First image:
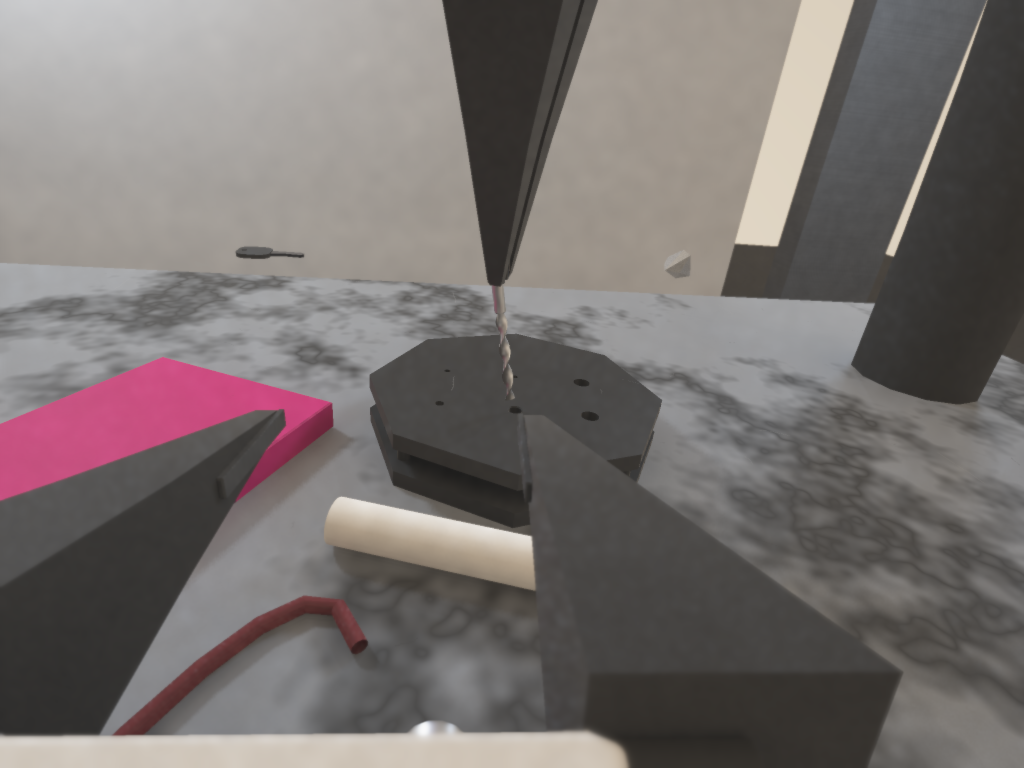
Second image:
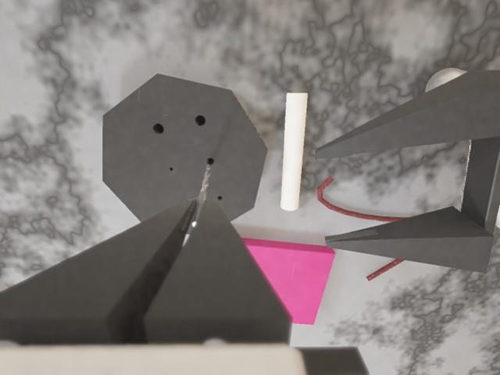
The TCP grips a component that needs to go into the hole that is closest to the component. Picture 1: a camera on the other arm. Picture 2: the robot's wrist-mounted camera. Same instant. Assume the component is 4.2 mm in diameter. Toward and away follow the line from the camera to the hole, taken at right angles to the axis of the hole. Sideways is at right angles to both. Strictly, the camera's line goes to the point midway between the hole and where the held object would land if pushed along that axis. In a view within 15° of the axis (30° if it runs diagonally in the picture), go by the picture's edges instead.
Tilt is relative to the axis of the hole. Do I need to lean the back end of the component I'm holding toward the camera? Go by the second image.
Yes.
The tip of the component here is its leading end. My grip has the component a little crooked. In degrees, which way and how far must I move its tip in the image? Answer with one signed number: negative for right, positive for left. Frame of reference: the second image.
-5°
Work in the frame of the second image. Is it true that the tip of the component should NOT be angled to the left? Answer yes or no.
yes
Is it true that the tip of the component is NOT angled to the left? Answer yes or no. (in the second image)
no
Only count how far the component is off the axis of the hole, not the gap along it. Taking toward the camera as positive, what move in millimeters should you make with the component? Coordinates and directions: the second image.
2.5 mm
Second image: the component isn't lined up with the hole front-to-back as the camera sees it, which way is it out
back, away from the camera
